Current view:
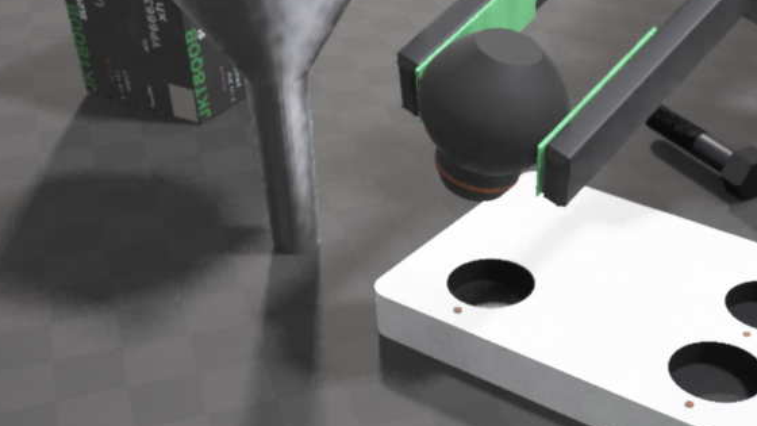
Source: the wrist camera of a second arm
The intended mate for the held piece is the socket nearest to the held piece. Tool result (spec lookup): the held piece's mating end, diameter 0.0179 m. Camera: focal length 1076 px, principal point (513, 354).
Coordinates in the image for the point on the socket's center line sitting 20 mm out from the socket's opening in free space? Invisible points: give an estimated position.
(491, 205)
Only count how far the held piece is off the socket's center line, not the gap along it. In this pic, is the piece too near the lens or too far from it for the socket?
Too near
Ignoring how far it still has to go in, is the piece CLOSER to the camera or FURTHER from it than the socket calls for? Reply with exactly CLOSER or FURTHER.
CLOSER
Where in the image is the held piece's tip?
(473, 180)
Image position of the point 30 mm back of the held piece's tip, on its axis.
(507, 52)
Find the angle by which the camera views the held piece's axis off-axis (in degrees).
54.5°
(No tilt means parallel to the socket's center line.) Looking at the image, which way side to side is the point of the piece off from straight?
Left
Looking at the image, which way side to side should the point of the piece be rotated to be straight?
Right
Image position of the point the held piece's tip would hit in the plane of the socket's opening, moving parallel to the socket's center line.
(473, 294)
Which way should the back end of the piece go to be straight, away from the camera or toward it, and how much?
Away from the camera, 7.4 degrees.
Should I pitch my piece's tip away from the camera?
No.
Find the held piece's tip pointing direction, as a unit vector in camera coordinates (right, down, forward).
[-0.24, 0.68, 0.69]
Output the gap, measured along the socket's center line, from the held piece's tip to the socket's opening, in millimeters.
28.7 mm
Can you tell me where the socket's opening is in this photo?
(490, 282)
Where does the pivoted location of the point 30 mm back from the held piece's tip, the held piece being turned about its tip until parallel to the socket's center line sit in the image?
(473, 39)
